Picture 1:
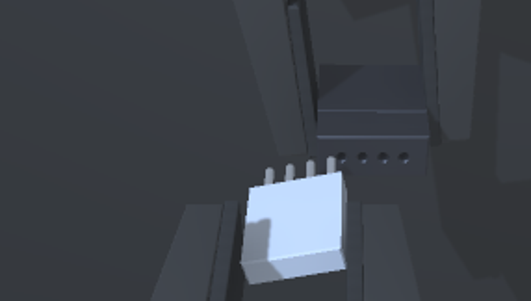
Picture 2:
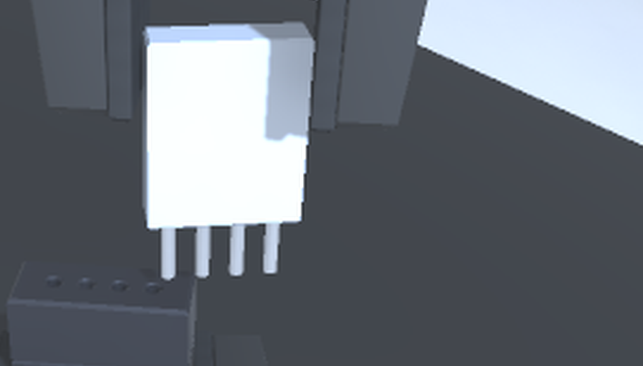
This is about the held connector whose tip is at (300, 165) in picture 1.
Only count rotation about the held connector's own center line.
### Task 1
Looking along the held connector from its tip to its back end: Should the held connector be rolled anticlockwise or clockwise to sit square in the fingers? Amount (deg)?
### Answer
13° anticlockwise
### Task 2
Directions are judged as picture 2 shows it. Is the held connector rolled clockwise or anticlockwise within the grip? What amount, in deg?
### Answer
13° anticlockwise
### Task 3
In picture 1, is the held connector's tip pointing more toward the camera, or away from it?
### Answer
away
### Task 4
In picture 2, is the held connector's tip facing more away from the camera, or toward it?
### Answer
away
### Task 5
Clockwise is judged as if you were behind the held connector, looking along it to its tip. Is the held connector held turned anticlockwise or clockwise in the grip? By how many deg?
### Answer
13° anticlockwise
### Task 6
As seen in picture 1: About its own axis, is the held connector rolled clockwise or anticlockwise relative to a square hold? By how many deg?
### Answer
13° anticlockwise
